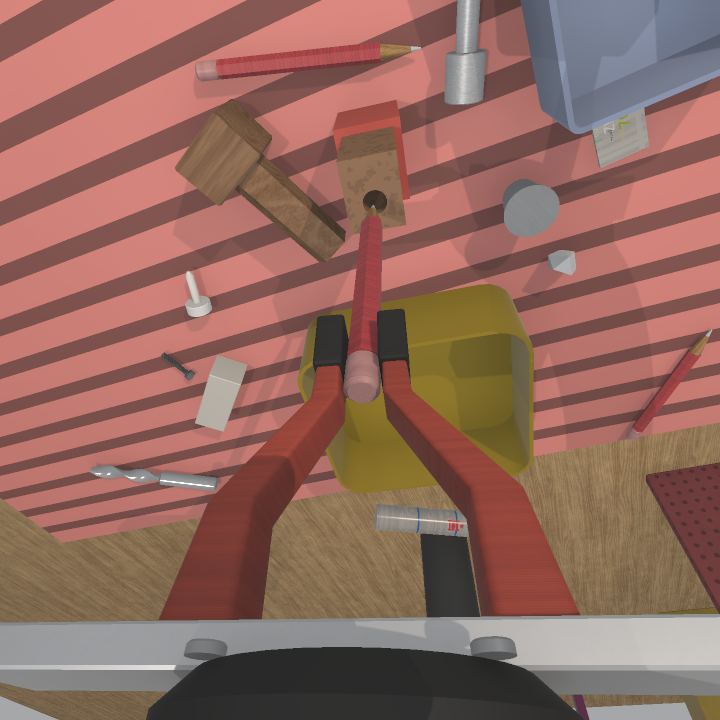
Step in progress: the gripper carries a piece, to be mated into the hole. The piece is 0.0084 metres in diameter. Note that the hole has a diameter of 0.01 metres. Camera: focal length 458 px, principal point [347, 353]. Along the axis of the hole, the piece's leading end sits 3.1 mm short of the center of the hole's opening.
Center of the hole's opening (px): [374, 202]
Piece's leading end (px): [373, 205]
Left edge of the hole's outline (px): [362, 202]
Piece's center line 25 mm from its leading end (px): [371, 232]
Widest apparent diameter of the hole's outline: 25 px
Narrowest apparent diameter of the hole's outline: 24 px
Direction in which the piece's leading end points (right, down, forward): [0.07, -0.63, 0.77]
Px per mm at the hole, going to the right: 2.4
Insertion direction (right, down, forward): [0.04, -0.62, 0.78]
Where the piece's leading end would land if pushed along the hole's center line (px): [373, 203]
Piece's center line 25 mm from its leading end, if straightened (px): [373, 231]

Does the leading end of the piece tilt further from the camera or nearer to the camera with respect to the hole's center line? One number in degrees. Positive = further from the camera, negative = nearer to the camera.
-1

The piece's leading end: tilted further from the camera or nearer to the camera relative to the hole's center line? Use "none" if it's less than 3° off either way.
none

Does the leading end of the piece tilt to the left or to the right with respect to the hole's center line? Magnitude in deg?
1° right
